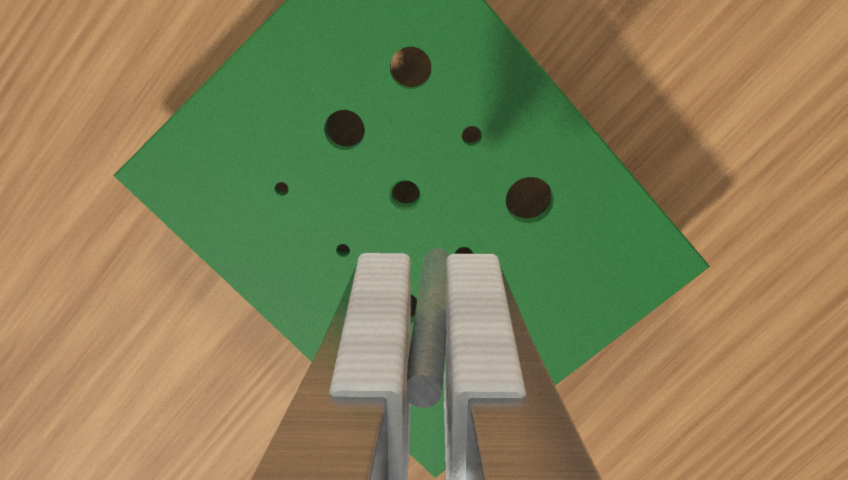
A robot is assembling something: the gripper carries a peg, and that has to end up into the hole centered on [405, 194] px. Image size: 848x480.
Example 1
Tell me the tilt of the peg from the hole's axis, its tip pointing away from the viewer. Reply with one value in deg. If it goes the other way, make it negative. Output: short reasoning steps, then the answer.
If it were straight, the peg would be seen about 20° from end-on
It's seen about 25° from end-on
Its back end leans 25 - 20 = 5° away from the viewer, so its tip points toward the viewer
=> -5
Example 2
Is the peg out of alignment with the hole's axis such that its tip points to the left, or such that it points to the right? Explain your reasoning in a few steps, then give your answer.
Tip at x=437, y=260
30 mm back along its center line: x=426, y=357
If it were straight, that would be at x=439, y=341
The difference has a component of 12.5 px to the left
At about 7.83 px/mm, that's 12.5 / 7.83 = 1.6 mm
Its back end leans asin(1.6 / 30) = 3° that way, so its tip points to the right
=> Right
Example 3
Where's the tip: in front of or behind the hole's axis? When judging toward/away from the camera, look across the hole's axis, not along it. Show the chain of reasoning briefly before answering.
Tip at x=437, y=260, hole at x=405, y=194
Gap along the axis ≈ 17.8 mm
Pushed straight in, it lands at x=436, y=228
Its miss has a component of 32.6 px away from the viewer
Scale that way ≈ 5.18 px/mm
Offset = 32.6 / 5.18 = 6.3 mm
=> Behind
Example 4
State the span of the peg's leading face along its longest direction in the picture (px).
28
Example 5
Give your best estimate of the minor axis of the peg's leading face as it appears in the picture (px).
25
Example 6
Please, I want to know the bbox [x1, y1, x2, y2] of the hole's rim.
[391, 180, 419, 208]
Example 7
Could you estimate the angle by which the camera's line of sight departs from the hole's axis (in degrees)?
15
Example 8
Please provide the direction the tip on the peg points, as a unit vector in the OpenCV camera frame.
[0.06, -0.39, 0.92]
